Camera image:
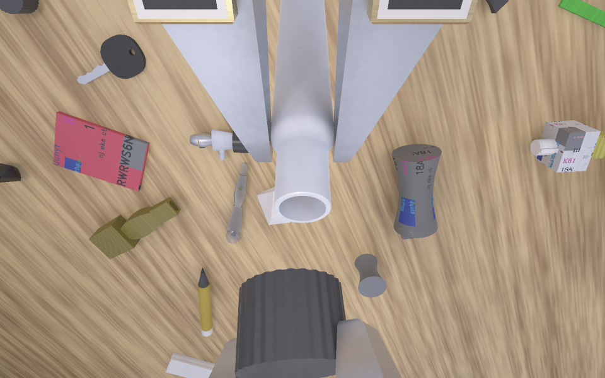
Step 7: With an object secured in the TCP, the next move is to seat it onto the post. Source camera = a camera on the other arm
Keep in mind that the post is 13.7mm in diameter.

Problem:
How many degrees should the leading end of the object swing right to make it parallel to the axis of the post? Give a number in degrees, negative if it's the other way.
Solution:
3.5
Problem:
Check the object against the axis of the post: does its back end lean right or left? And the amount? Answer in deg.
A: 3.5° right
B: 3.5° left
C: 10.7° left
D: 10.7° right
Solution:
A
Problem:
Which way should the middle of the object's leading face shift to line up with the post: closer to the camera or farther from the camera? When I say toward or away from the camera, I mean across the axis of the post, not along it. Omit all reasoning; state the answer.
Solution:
Farther
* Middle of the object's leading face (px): [290, 289]
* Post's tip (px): [302, 209]
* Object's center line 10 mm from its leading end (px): [292, 343]
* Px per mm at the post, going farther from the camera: 2.2
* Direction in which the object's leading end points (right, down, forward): [-0.06, -0.79, 0.61]
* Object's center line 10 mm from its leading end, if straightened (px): [289, 343]
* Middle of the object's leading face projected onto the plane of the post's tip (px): [292, 206]
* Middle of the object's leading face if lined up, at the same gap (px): [302, 292]
